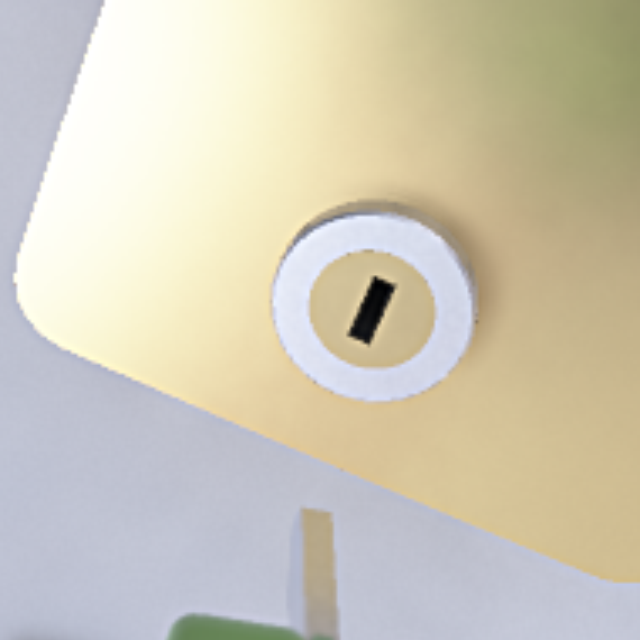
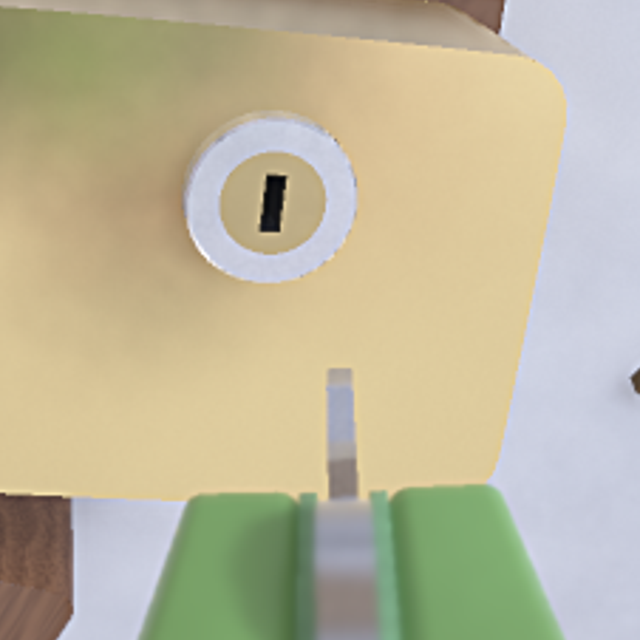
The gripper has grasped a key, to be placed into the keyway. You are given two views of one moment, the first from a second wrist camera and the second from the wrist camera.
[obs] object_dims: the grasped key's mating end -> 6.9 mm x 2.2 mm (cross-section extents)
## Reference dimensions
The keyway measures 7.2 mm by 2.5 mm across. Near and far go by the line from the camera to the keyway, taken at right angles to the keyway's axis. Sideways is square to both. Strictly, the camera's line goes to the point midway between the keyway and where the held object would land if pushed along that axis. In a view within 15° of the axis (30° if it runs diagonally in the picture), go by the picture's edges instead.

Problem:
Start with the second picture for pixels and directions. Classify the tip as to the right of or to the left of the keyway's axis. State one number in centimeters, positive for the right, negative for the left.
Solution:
-0.14

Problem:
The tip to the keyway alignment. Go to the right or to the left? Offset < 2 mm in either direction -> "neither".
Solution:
neither

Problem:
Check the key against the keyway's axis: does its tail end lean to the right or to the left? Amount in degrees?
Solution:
Left, 11°

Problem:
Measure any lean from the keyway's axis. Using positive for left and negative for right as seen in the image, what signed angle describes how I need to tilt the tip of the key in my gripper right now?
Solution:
11°

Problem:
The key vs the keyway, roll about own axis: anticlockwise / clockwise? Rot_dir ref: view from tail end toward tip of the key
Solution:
Anticlockwise
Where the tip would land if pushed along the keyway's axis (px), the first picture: [384, 303]
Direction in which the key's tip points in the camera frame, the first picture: [-0.01, -0.38, 0.93]
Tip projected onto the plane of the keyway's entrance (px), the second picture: [264, 212]
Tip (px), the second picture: [339, 378]

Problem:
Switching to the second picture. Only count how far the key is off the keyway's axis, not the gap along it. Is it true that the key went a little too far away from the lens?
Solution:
Yes
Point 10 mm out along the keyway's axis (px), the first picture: [357, 350]
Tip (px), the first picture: [307, 529]
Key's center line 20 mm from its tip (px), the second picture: [343, 507]
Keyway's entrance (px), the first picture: [371, 310]
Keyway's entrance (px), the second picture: [272, 203]
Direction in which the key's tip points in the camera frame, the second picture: [-0.01, -0.38, 0.93]
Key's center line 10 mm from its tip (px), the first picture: [309, 601]

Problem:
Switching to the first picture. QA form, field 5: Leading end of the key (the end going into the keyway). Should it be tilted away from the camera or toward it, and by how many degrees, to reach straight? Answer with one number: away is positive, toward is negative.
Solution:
-4°

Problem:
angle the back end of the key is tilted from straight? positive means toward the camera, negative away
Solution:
+4°
